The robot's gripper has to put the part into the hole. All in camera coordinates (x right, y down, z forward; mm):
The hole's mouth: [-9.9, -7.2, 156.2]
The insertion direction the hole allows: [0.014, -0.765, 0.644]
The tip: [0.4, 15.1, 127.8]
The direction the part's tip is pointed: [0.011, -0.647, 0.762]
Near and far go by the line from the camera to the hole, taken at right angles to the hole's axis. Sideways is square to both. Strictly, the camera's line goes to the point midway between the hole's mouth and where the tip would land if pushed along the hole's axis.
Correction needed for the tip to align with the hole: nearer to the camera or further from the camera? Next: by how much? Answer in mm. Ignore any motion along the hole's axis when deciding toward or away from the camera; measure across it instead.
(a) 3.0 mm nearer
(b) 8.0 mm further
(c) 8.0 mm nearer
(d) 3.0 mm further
b
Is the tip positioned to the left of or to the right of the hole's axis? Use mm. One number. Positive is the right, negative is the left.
10.4
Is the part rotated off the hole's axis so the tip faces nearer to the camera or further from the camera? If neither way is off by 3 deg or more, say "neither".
further
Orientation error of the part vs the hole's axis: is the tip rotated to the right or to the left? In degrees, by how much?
0 deg
